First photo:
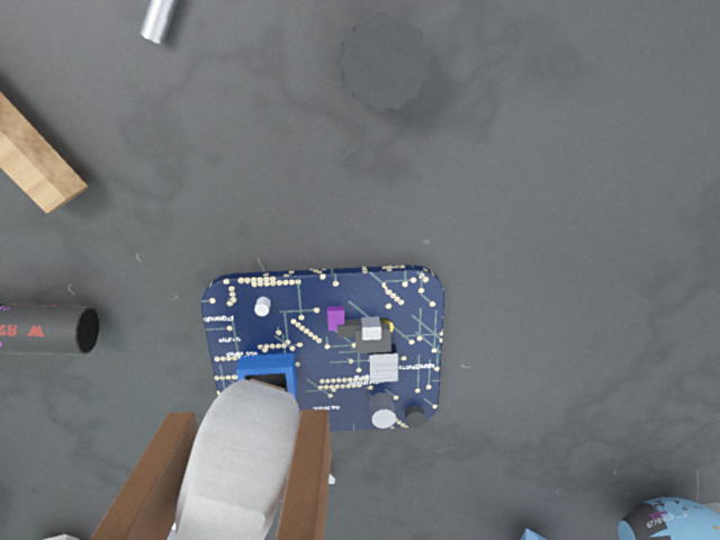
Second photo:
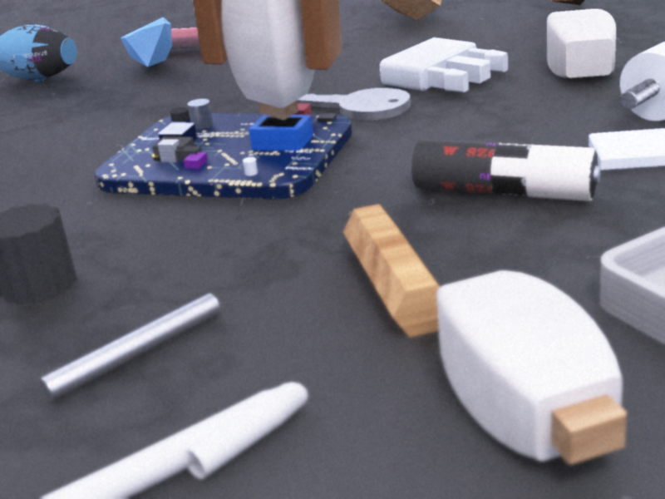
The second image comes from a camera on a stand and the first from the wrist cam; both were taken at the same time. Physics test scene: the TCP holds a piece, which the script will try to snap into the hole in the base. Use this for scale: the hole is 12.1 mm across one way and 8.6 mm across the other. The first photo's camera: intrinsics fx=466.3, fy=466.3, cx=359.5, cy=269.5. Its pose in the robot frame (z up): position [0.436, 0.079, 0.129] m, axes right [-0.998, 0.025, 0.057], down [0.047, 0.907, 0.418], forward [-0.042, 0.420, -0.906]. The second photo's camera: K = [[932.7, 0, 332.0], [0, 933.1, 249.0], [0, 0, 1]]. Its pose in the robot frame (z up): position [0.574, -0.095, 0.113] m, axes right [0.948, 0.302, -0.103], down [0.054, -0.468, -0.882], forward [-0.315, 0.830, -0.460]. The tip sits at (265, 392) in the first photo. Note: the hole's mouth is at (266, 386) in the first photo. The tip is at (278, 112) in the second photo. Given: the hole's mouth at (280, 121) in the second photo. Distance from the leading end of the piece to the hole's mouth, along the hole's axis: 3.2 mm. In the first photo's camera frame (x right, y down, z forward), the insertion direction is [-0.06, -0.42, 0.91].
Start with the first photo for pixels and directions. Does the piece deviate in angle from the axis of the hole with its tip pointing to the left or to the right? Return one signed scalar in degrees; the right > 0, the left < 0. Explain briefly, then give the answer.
Tip at (265, 392)
30 mm back along its center line: (240, 465)
If it were straight, that would be at (249, 474)
The difference has a component of 10.0 px to the left
At about 4.2 px/mm, that's 10.0 / 4.2 = 2.4 mm
Its rear end leans asin(2.4 / 30) = 5° that way, so its tip points to the right
=> 5
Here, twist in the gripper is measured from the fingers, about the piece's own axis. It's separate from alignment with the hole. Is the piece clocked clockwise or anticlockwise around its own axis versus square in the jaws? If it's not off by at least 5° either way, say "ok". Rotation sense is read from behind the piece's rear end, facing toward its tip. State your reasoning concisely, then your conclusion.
Across its tip, its midline runs from (248, 388) to (281, 397)
Square in the fingers, that would run from (248, 393) to (281, 392)
So it's rolled about 21° clockwise
=> Clockwise
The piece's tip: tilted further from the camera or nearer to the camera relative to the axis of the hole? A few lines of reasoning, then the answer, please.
If it were straight, the piece would be seen about 40° from end-on
It's seen about 36° from end-on
Its rear end leans 40 - 36 = 4° nearer to the camera, so its tip points further from the camera
=> Further
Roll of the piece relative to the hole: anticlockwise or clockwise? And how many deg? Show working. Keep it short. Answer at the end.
Across its tip, its midline runs from (248, 388) to (281, 397)
Matched to the hole, that would run from (248, 393) to (281, 392)
So it's rolled about 21° clockwise
=> Clockwise, 21°
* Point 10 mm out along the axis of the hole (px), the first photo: (262, 408)
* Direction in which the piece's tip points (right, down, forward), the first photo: [0.00, -0.34, 0.94]
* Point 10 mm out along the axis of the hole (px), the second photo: (276, 92)
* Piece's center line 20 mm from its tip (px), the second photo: (272, 54)
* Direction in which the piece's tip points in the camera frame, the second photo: [0.07, 0.83, 0.55]
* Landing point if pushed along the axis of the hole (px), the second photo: (280, 121)
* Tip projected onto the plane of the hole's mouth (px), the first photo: (266, 386)
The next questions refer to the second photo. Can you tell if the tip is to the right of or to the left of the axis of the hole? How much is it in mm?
0.0 mm
